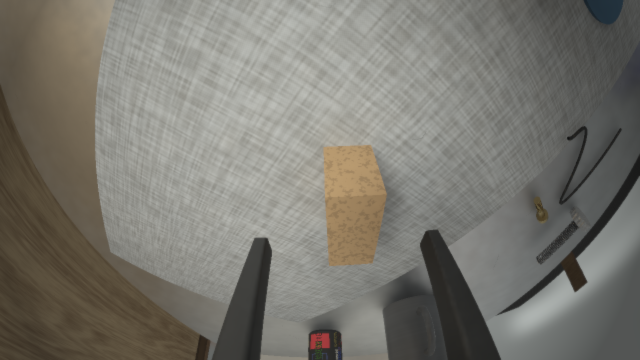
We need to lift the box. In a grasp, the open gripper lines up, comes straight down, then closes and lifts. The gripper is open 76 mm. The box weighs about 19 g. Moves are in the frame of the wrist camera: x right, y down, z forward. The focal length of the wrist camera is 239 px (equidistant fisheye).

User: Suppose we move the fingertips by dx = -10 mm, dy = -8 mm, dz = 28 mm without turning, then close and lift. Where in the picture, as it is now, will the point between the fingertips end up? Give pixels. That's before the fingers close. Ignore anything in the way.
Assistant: [326, 217]

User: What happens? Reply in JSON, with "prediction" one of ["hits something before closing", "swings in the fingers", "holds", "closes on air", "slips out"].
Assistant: {"prediction": "holds"}

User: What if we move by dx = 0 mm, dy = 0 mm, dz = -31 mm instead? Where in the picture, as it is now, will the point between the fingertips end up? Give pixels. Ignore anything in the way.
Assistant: [358, 265]
